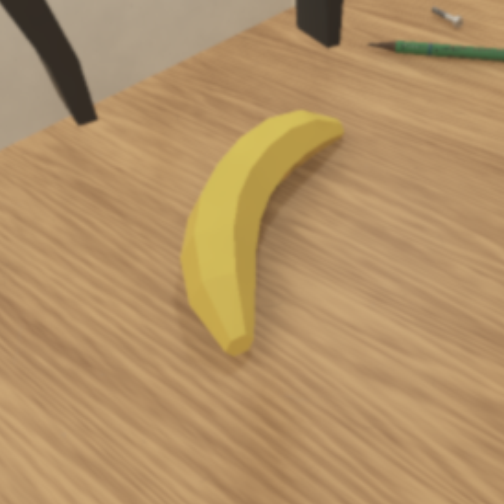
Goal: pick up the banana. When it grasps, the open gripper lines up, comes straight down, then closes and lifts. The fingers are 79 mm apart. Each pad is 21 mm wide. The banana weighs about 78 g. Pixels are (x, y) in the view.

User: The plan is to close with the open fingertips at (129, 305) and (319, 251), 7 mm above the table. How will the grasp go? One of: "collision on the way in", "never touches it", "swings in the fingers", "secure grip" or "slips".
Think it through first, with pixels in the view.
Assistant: Way in: clear.
The fingers overlap it by 21 mm from their tips.
Width at the pads: 31 mm
Once gripped, the pads press on it about 10° from head-on.
Weight: about 78 g
Center of mass: (252, 193), 44 mm horizontally from the middle of where it's gripped
The pads can hold that.
Answer: secure grip
